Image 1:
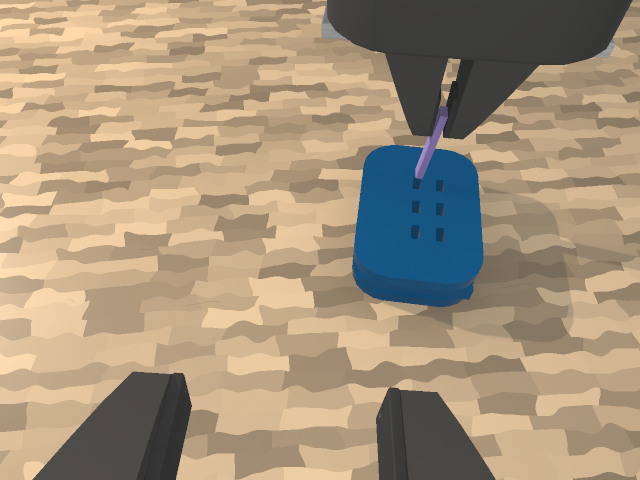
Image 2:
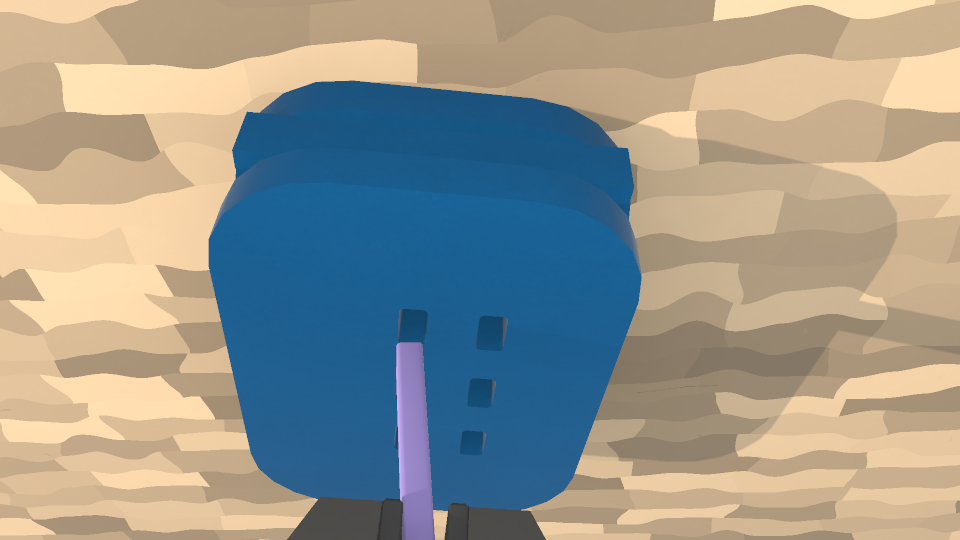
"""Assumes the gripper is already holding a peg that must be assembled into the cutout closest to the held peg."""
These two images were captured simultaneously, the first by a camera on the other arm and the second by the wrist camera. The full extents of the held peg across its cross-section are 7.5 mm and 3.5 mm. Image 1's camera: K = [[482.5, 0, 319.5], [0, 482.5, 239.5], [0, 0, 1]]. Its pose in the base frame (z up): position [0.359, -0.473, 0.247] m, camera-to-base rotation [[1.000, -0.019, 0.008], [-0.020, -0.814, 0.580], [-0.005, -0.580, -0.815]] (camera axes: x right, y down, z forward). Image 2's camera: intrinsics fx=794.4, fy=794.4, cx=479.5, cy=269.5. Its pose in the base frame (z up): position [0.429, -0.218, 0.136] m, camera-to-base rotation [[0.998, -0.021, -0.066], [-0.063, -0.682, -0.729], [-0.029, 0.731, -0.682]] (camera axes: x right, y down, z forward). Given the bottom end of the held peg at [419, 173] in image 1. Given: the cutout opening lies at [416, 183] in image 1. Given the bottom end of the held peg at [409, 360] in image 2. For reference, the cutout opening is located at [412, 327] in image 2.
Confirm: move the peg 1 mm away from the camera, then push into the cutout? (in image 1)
No. That move goes the wrong way. Tilt the peg's rear end 6.6° left and 4.5° towards the camera, pivoting on its tip. Move the peg 1 mm towards the camera. Then guide it straight in.
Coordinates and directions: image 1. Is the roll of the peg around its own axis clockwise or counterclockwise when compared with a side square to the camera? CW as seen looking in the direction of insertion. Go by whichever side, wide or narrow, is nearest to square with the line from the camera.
counterclockwise
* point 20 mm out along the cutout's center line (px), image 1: [423, 155]
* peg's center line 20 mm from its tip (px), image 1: [431, 142]
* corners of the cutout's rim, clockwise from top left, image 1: [413, 177], [421, 177], [420, 189], [412, 188]
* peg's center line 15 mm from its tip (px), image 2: [413, 451]
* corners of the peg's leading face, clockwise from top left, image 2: [396, 342], [422, 342], [420, 376], [396, 377]
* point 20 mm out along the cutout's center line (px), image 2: [399, 448]
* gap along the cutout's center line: 6 mm
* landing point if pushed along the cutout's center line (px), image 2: [413, 324]
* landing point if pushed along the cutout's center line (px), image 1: [417, 182]
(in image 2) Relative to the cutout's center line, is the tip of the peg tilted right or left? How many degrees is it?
7.0° left
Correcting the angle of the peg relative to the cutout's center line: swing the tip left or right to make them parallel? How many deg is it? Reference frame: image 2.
7.0° right
